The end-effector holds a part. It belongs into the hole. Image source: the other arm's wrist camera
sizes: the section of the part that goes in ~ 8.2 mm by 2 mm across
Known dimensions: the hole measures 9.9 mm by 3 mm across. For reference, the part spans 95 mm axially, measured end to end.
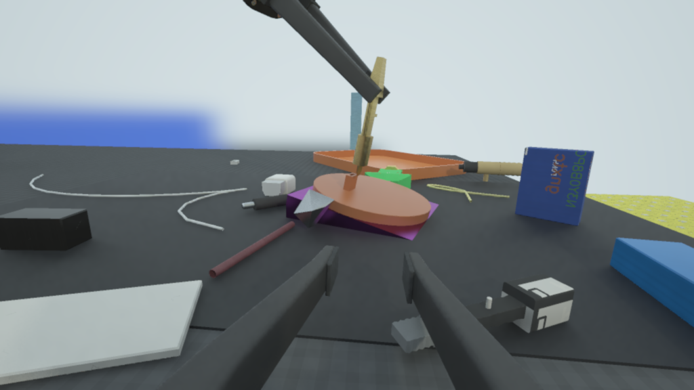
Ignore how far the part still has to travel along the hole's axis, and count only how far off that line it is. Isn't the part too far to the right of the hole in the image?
Yes

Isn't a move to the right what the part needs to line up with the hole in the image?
No

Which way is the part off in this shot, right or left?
It's off to the right.
